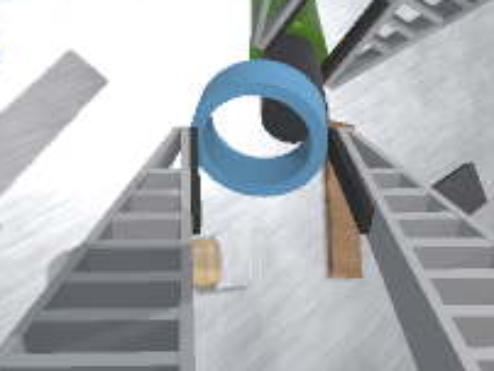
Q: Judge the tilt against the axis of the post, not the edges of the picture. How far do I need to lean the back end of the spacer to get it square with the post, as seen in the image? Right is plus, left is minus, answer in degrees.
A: 5°

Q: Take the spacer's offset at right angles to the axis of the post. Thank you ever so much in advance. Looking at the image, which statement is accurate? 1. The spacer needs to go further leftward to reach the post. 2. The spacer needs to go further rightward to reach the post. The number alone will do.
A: 2

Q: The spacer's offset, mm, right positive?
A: -8 mm

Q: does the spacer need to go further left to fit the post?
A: no

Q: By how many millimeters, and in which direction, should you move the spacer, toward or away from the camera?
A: 2 mm away from the camera

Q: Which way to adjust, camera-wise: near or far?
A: Far.

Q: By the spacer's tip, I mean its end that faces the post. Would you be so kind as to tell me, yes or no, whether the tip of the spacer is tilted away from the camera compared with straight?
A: Yes

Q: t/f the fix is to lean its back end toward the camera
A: false
